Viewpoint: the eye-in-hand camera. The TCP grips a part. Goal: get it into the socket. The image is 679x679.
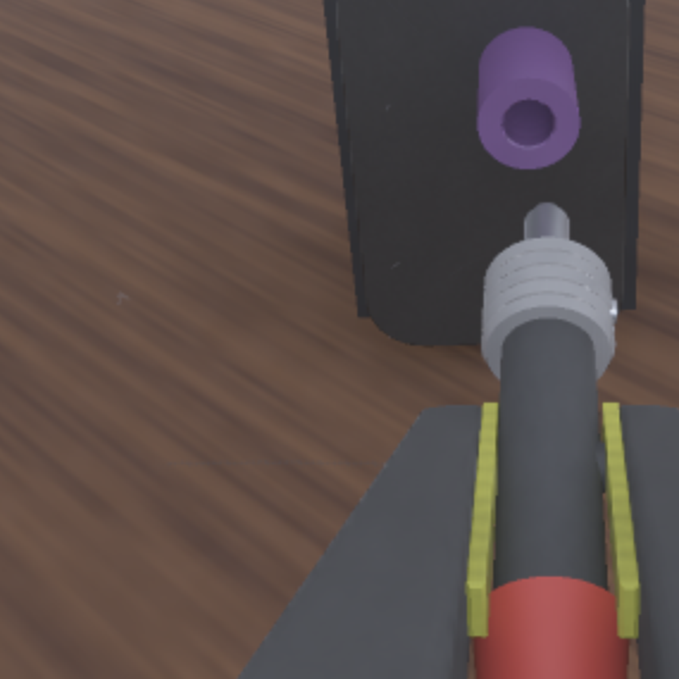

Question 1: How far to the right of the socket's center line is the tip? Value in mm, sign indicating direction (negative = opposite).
+1.3
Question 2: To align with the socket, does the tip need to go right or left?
left
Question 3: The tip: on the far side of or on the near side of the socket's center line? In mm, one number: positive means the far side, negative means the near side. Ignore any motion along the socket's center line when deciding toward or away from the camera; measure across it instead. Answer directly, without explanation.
+9.5
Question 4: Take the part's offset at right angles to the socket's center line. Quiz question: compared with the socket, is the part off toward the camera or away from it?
Away from it
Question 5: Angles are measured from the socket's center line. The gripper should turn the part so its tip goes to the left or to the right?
So the tip goes to the left.
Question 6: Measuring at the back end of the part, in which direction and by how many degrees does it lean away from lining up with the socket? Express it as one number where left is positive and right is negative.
+2°
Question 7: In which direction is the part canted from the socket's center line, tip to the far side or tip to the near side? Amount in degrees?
5 degrees to the near side
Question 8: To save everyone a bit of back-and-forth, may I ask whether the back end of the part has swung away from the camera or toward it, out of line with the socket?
Away
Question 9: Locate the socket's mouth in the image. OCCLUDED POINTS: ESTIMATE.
[528, 124]
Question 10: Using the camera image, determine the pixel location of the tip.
[546, 212]
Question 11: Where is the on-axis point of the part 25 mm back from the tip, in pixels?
[548, 376]
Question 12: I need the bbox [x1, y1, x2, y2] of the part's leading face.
[533, 202, 559, 222]
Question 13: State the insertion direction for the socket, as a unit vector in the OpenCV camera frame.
[0.00, -0.51, 0.86]
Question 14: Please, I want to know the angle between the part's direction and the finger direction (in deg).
17
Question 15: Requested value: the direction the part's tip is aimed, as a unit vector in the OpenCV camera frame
[0.03, -0.59, 0.81]
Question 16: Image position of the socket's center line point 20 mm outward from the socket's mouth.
[534, 224]
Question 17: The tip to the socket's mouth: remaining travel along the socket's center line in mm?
2.6 mm
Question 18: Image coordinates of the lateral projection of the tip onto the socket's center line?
[529, 135]
